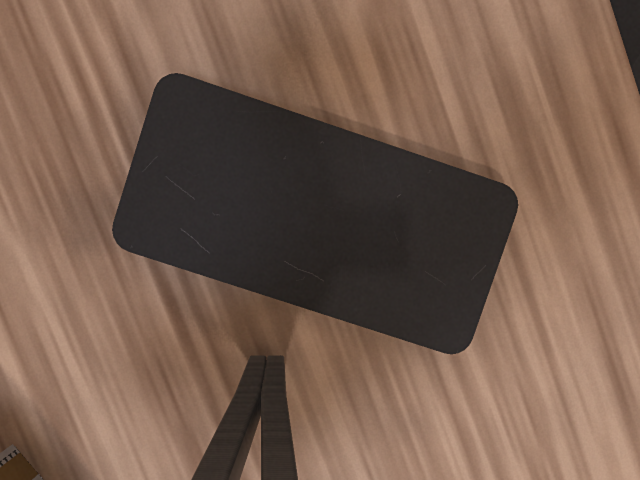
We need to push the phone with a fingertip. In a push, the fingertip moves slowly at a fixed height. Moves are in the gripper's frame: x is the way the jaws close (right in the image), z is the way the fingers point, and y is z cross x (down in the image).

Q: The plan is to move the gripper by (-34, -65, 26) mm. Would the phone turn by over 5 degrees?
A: Yes.
